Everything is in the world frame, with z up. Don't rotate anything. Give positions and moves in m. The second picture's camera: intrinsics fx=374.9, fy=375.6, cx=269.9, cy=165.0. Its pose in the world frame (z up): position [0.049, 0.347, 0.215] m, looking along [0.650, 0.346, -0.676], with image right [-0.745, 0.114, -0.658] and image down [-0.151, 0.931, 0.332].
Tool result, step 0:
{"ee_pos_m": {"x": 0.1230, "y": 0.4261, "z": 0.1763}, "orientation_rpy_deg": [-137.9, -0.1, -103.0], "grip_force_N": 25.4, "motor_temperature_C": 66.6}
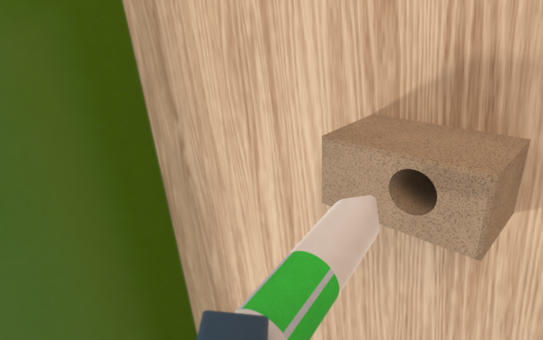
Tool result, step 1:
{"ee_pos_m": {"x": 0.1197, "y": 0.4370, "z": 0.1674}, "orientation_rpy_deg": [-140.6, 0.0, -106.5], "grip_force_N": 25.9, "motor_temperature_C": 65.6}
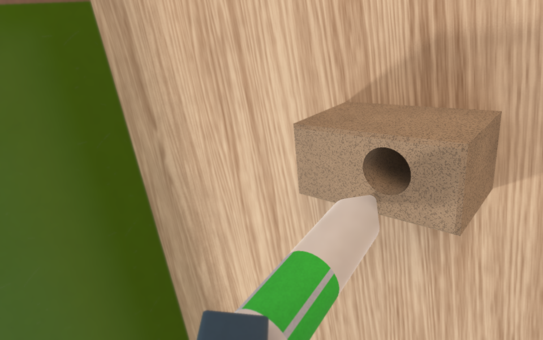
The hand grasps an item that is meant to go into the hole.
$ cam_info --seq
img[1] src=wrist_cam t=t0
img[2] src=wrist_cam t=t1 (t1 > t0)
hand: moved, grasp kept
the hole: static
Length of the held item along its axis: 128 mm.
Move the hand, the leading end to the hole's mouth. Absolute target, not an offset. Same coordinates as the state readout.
{"x": 0.1128, "y": 0.4213, "z": 0.1648}

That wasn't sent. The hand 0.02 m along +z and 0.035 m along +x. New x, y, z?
{"x": 0.1547, "y": 0.4370, "z": 0.1874}

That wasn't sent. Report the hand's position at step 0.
{"x": 0.1230, "y": 0.4261, "z": 0.1763}
